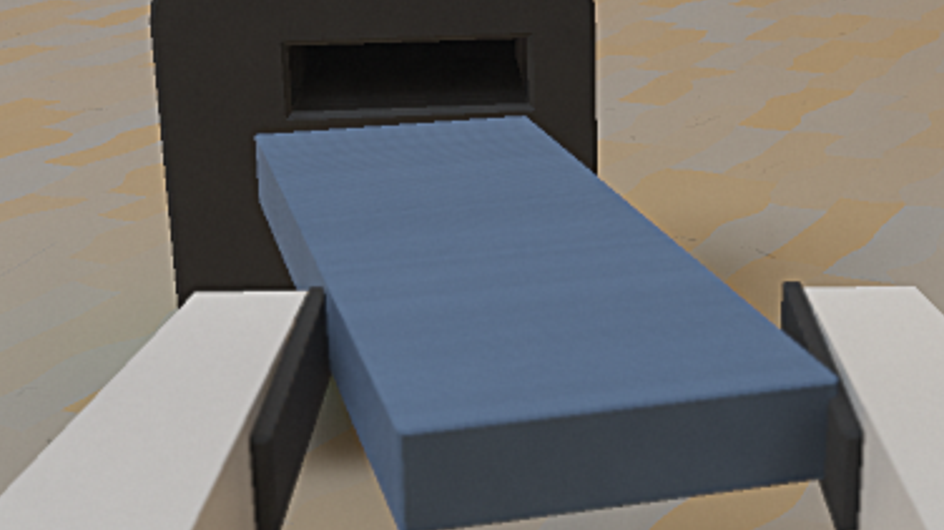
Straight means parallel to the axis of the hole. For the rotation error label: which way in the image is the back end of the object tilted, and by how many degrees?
Right, 11°

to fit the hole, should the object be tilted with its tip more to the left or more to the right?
right

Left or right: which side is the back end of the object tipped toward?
Right

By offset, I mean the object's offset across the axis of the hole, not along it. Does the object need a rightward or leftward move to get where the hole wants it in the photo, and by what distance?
Rightward, 1 mm

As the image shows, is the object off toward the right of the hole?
No
